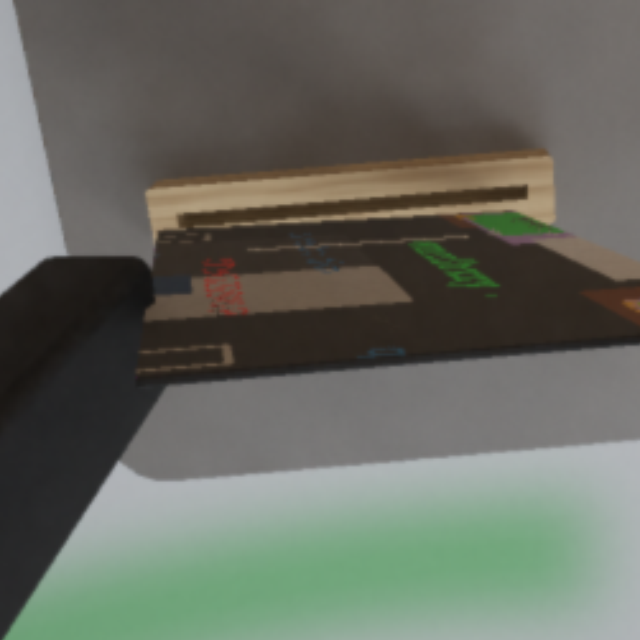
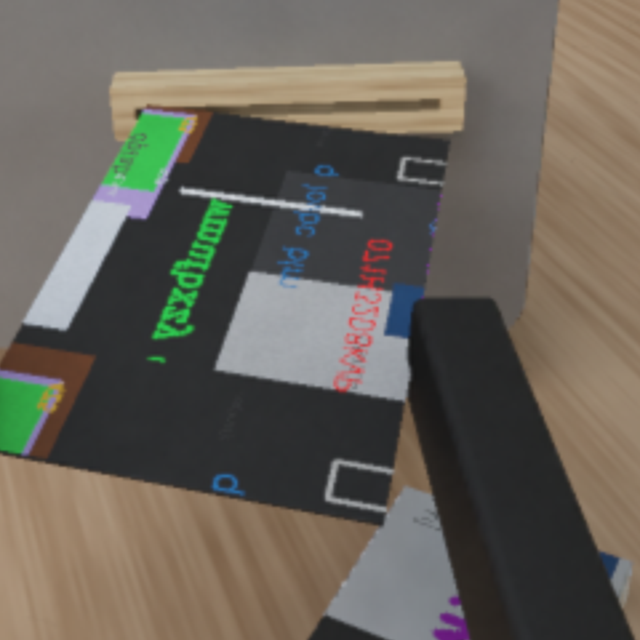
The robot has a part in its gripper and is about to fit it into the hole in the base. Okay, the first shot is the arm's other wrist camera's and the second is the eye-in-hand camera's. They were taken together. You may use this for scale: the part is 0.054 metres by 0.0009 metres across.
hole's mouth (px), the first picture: [353, 206]
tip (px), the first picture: [341, 222]
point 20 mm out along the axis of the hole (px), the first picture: [347, 237]
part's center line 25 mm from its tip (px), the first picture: [366, 245]
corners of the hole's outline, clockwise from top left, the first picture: [176, 213], [527, 184], [528, 199], [179, 228]
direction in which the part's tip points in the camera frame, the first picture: [-0.24, -0.27, 0.93]
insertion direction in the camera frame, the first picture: [-0.05, -0.38, 0.93]
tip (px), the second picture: [294, 123]
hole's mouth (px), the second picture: [286, 109]
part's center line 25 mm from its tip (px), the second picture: [265, 202]
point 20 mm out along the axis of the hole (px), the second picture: [286, 159]
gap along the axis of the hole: 7.4 mm
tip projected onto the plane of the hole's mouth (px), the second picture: [294, 105]
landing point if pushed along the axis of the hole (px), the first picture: [343, 211]

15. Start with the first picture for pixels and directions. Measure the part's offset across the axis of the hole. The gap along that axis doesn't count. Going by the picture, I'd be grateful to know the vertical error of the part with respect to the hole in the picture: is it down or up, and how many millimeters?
Down, 0.8 mm

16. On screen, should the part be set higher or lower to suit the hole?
higher

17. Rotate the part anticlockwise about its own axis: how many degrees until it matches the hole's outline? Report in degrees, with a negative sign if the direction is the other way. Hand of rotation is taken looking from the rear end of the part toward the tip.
4

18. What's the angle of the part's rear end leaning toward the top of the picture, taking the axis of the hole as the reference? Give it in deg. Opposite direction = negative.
6

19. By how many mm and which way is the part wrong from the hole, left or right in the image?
1.5 mm left

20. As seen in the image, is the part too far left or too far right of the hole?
Too far left
